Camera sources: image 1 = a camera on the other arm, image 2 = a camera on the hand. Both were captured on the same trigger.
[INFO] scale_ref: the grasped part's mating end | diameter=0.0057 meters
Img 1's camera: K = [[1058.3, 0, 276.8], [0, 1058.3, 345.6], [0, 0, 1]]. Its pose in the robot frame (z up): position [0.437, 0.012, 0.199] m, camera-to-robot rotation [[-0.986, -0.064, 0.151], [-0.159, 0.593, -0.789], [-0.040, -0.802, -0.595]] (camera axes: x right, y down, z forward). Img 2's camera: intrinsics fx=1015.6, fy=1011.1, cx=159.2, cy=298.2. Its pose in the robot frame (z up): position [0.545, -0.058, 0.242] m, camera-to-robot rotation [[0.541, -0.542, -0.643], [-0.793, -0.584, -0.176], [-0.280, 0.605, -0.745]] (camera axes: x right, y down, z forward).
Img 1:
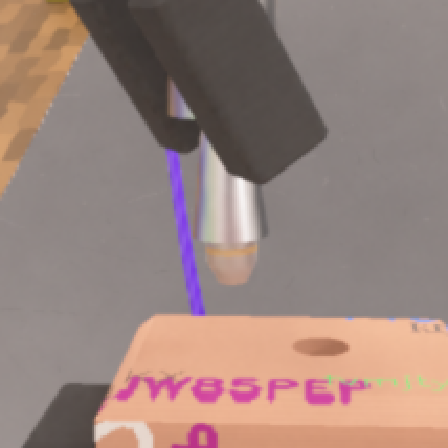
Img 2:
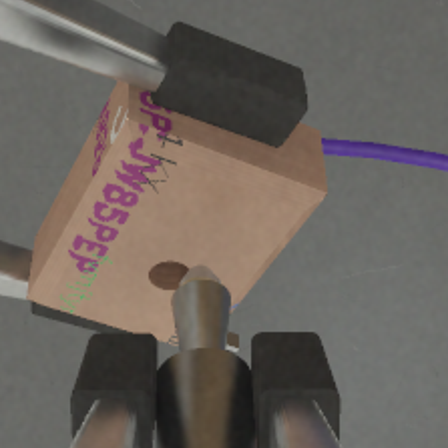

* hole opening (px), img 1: (320, 346)
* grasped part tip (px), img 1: (233, 280)
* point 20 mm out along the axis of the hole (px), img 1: (325, 171)
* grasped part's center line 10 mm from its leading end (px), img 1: (229, 191)
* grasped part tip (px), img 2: (199, 273)
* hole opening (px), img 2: (170, 276)
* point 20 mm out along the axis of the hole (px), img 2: (167, 384)
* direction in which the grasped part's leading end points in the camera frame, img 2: [0.00, -0.73, 0.68]
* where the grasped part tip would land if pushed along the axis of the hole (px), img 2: (199, 233)
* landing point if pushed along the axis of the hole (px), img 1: (233, 345)
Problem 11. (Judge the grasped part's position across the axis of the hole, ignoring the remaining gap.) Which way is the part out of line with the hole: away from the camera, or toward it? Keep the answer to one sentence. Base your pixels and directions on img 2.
It is out of line toward the camera.
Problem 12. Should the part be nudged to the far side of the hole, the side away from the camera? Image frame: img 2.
Yes
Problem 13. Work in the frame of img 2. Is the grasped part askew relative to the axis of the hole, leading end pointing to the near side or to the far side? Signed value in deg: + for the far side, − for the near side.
2
